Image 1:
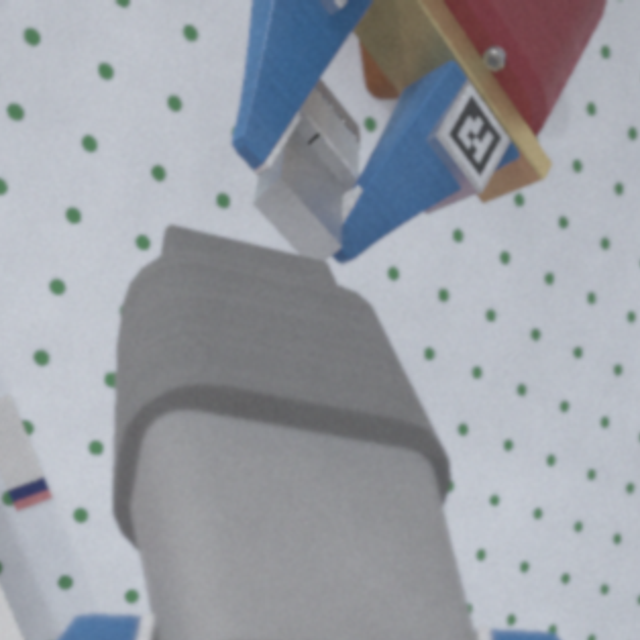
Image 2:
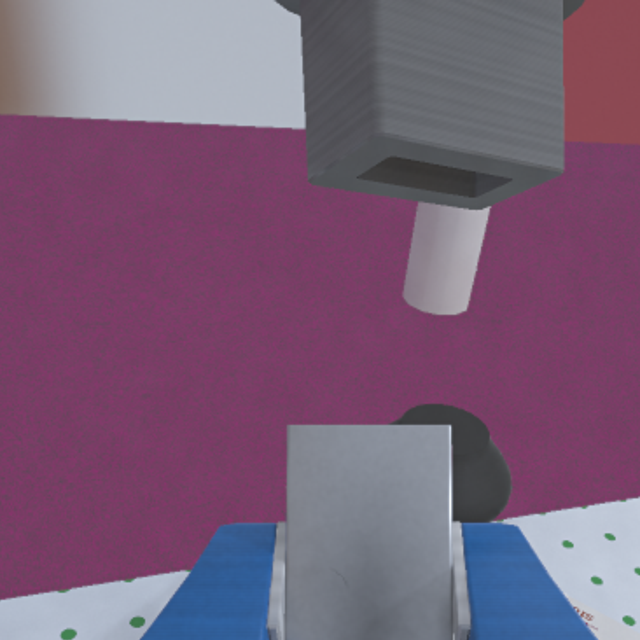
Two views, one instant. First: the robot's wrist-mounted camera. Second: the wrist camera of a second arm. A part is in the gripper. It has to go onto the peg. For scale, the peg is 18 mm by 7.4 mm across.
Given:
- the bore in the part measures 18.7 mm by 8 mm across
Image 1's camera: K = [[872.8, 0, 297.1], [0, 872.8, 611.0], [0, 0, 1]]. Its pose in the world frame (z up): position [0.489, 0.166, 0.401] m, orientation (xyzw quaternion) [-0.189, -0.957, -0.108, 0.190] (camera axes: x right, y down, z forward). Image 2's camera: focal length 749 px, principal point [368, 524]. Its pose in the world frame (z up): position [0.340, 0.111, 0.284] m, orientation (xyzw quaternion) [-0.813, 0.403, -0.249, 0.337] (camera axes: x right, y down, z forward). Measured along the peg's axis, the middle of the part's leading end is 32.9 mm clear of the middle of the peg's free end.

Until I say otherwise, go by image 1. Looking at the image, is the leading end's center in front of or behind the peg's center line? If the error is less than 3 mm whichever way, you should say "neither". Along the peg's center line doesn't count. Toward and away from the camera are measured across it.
neither

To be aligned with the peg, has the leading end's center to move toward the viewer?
no

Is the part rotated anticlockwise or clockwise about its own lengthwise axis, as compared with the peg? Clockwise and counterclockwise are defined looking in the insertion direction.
anticlockwise

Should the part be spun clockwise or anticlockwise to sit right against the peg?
clockwise

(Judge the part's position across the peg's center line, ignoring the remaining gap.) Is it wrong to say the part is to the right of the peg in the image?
Yes

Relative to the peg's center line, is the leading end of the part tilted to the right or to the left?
left

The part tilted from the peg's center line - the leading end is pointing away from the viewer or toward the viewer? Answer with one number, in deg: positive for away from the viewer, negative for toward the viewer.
8.3

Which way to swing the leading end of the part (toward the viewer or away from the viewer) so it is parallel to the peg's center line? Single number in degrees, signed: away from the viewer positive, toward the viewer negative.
-8.3
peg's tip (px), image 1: [297, 225]
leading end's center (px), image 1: [238, 293]
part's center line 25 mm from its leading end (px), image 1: [253, 359]
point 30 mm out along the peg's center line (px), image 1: [289, 304]
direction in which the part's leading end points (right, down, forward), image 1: [-0.14, -0.66, 0.74]
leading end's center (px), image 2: [436, 178]
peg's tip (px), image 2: [369, 432]
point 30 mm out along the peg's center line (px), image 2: [369, 183]
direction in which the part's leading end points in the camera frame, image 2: [0.04, 0.99, 0.11]
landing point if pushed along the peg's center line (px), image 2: [438, 440]
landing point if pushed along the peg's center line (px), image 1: [254, 207]
